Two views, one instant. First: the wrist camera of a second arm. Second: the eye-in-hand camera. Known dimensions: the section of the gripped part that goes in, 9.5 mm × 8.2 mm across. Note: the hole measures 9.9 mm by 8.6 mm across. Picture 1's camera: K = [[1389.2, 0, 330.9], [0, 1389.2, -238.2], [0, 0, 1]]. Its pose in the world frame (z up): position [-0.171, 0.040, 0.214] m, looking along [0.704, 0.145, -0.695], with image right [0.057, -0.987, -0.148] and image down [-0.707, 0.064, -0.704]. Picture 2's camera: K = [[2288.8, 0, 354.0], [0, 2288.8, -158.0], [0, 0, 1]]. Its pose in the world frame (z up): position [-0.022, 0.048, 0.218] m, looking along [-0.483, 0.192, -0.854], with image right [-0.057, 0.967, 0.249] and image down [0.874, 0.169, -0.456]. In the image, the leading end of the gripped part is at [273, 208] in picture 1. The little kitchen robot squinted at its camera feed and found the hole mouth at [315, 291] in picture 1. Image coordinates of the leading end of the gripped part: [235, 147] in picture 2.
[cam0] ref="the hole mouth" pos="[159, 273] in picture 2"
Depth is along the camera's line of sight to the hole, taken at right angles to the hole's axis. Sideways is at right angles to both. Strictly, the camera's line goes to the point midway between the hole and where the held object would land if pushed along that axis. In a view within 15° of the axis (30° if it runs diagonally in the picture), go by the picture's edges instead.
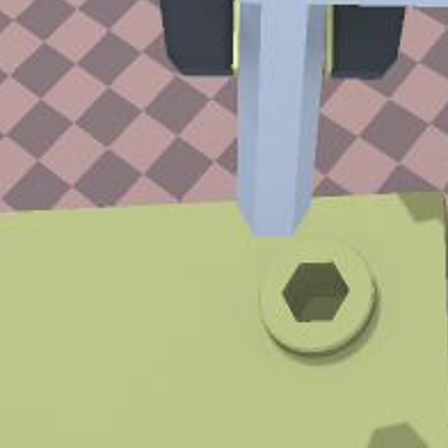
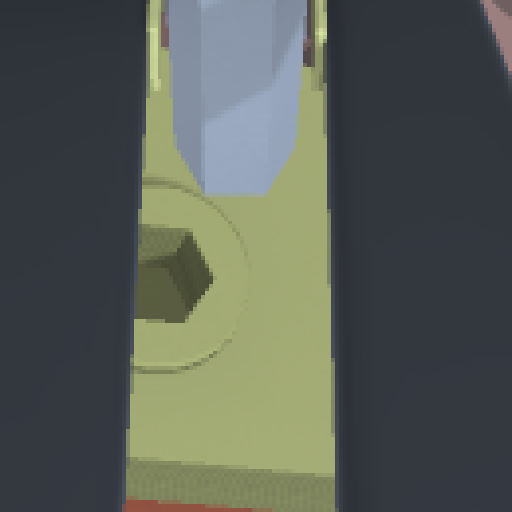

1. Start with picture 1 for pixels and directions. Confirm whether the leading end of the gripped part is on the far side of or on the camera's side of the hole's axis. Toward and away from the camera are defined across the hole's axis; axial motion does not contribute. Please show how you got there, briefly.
Picture 1: tip at [273, 208], hole at [315, 291]
Picture 2: tip at [235, 147], hole at [159, 273]
Let g be the gap along the axis, d the offset away from picture 1's camera, and s the offset to the right in picture 1
s ≈ -1.5 mm
In picture 1 it looks 11.2 mm out along the axis: 0.44 g + 0.9 d + 0.01 s = 11.2
In picture 2 it looks 11.3 mm out along the axis: 0.34 g - 0.64 d - 0.69 s = 11.3
Solving: g = 27.9 mm, d = -1.2 mm
So: camera's side
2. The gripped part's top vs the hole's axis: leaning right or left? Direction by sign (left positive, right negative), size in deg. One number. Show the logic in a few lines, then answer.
Tip at [273, 208]
30 mm back along its center line: [280, 77]
If it were straight, that would be at [226, 80]
The difference has a component of 51.1 px right
At about 8.93 px/mm, that's 51.1 / 8.93 = 5.7 mm
Its top leans asin(5.7 / 30) = 11° that way, so its tip points left
So: -11
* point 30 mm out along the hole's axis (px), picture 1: [278, 188]
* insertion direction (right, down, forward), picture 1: [0.15, 0.70, 0.69]
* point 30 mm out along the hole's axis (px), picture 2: [227, 158]
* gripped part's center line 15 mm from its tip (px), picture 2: [236, 76]
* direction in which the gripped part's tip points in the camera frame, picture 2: [-0.05, 0.46, 0.88]
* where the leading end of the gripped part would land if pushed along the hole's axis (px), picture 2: [170, 255]
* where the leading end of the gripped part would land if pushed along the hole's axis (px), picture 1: [308, 303]
